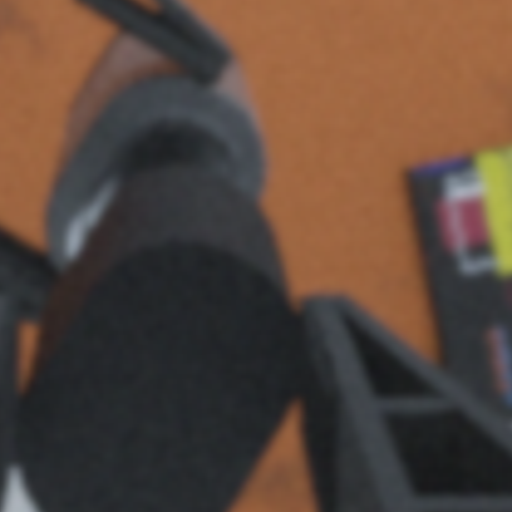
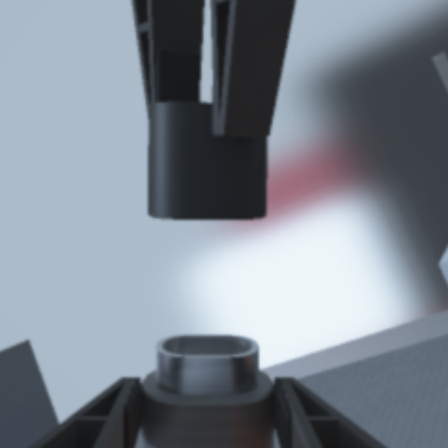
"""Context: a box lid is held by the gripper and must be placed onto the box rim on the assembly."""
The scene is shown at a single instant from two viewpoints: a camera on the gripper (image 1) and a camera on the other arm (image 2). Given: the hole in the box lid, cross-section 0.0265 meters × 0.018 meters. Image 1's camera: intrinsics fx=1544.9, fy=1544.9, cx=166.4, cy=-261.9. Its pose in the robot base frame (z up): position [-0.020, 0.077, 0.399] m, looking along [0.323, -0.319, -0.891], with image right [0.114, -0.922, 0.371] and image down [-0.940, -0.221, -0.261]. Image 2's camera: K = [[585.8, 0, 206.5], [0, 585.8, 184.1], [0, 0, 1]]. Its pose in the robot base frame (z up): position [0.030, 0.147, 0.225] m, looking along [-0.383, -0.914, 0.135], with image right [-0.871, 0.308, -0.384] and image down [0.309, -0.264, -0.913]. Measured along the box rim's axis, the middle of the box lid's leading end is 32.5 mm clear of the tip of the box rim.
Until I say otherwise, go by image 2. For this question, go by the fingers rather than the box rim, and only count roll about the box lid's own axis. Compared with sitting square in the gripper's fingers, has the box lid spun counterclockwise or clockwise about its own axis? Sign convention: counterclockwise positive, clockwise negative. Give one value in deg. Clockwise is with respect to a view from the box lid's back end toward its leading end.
-32
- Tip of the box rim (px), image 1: [156, 216]
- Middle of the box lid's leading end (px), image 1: [159, 300]
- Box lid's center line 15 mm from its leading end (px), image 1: [159, 352]
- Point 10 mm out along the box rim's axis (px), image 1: [156, 239]
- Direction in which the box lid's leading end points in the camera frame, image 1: [-0.01, 0.03, 1.00]
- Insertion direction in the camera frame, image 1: [-0.01, 0.04, 1.00]
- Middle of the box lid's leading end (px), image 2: [207, 215]
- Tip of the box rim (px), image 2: [207, 345]
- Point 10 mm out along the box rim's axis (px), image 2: [207, 305]
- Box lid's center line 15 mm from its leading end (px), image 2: [207, 154]
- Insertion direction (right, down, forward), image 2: [0.00, 1.00, 0.06]
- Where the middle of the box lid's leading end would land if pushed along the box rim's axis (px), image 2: [207, 344]
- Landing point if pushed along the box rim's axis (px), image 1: [157, 216]
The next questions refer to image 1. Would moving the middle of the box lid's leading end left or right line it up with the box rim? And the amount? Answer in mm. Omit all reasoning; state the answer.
0.2 mm left
